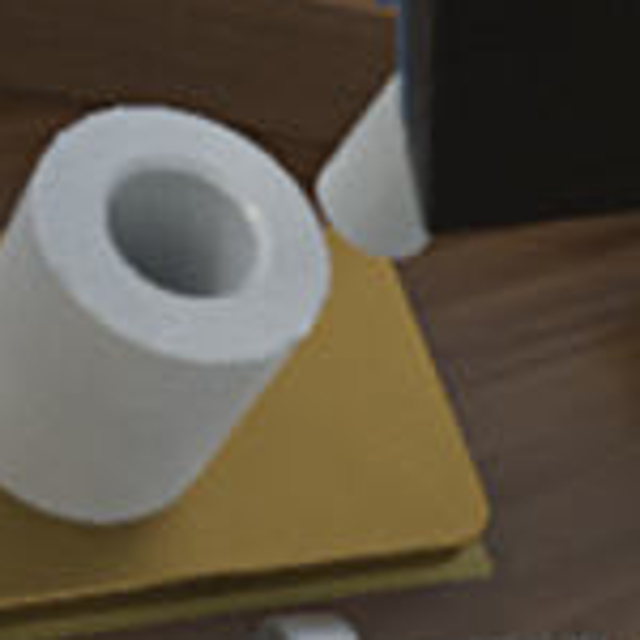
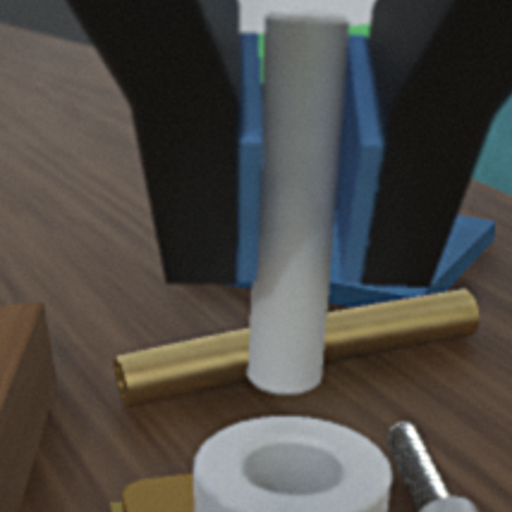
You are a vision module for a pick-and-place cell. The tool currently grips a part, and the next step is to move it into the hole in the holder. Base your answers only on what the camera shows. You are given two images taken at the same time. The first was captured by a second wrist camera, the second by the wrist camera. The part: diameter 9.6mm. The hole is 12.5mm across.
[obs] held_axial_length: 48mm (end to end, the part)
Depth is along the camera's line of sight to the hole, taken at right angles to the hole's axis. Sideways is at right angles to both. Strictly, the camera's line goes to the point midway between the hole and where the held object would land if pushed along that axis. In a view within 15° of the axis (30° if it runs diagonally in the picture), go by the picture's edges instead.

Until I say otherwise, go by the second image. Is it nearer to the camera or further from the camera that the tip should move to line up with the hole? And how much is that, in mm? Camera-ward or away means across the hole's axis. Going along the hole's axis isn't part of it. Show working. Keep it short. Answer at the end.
The second image: tip at (284, 379), hole at (293, 463)
The first image: tip at (370, 212), hole at (187, 226)
Let g be the gap along the axis, d the offset away from the second image's camera, and s the offset to the right in the second image
s ≈ -1.7 mm
In the second image it looks 11.0 mm out along the axis: 0.85 g + 0.53 d = 11.0
In the first image it looks 11.3 mm across the axis (right is positive): 0.91 d + 0.42 s = 11.3
Solving: g = 4.7 mm, d = 13.2 mm
=> Nearer, 13.2 mm
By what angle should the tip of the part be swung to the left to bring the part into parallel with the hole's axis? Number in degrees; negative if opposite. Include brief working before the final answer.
Tip at (284, 379)
30 mm back along its center line: (298, 158)
If it were straight, that would be at (294, 158)
The difference has a component of 4.1 px to the right
At about 8.56 px/mm, that's 4.1 / 8.56 = 0.5 mm
Its tail end leans asin(0.5 / 30) = 1° that way, so its tip points to the left
=> -1
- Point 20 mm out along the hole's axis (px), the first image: (300, 51)
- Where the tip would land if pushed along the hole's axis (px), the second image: (282, 410)
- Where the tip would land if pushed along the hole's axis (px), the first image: (344, 247)
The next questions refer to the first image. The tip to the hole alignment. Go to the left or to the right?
Left
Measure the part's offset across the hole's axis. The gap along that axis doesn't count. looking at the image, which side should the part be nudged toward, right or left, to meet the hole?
left
